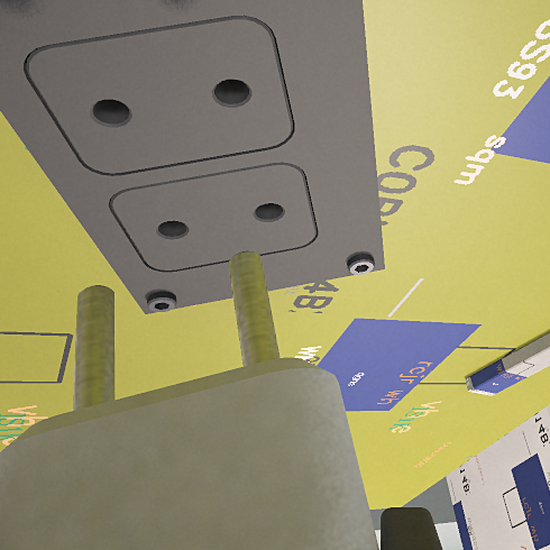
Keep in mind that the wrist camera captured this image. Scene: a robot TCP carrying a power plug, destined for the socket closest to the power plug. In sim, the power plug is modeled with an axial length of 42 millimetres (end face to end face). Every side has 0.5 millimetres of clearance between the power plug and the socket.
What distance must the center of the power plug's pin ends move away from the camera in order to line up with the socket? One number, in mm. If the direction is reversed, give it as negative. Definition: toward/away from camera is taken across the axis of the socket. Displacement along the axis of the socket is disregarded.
-2.9
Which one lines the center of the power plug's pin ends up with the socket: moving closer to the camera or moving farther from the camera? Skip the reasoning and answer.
closer
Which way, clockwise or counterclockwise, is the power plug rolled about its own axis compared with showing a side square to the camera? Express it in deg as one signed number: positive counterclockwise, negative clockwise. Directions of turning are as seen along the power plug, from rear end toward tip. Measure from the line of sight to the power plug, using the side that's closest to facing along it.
11
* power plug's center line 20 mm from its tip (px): (183, 428)
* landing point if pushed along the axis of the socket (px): (177, 116)
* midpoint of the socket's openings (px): (171, 103)
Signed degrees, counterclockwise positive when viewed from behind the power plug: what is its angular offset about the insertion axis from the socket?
-4
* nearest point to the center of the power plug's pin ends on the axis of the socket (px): (164, 263)
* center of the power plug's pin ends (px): (172, 275)
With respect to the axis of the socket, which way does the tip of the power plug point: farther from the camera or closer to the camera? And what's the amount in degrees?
2° farther
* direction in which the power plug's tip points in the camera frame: [-0.27, -0.71, 0.65]
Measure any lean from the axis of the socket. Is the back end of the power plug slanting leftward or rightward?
It slants rightward.
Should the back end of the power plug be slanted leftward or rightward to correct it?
It should be slanted leftward.
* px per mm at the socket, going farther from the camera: 4.6
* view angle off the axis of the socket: 44°
